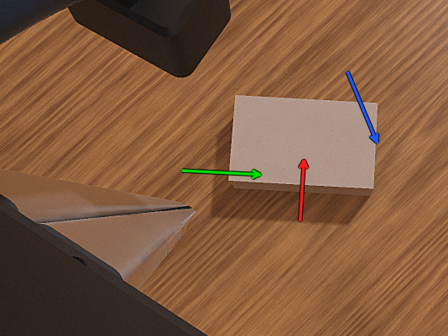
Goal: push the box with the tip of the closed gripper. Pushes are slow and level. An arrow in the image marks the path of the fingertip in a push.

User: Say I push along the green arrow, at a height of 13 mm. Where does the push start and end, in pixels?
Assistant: From (182, 170) to (259, 174)

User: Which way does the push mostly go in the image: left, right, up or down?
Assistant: right

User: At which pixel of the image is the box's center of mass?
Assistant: (304, 146)

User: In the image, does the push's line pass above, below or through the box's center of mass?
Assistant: Below it

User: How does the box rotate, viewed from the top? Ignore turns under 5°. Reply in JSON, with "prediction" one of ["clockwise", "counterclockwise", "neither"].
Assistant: {"prediction": "counterclockwise"}
